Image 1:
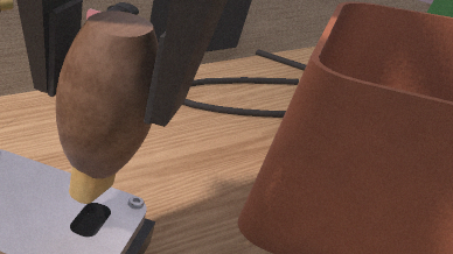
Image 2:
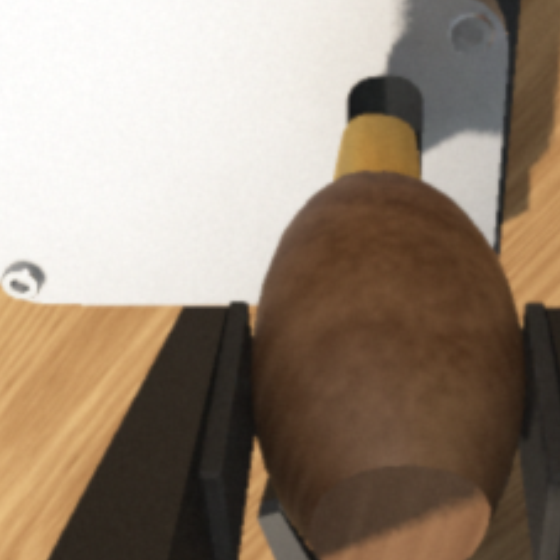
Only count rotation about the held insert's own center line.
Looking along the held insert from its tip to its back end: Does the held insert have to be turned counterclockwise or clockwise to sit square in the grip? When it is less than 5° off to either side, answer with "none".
Clockwise
